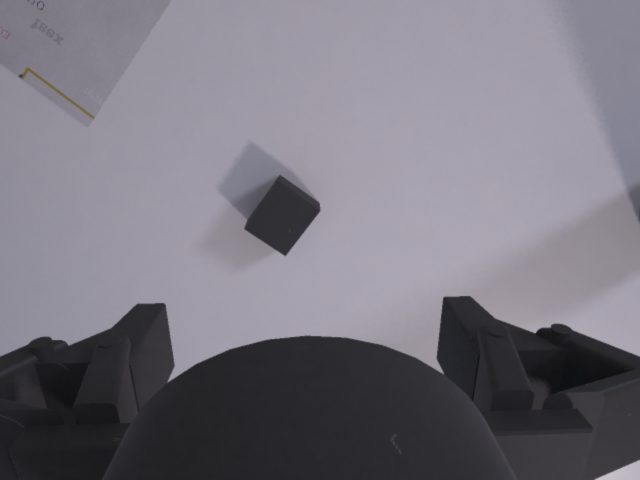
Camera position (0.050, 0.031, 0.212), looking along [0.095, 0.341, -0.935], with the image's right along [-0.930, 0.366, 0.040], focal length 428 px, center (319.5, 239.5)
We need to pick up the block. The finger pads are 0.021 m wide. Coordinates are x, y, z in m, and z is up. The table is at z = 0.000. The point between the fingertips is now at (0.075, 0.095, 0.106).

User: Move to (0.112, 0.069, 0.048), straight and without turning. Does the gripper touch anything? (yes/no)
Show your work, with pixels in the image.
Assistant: Path of the gripper's tip: (306, 332) to (194, 233)
Height above the table: 0.106 m to 0.048 m
Nothing is in the way.
Answer: no

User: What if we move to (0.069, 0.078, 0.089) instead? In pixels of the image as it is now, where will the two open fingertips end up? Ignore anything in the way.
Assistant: (176, 256) and (425, 251)

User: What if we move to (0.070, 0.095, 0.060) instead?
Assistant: (216, 264) and (416, 260)

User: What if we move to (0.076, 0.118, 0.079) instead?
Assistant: (219, 345) and (430, 340)

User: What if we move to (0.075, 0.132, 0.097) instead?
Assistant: (232, 409) and (461, 401)
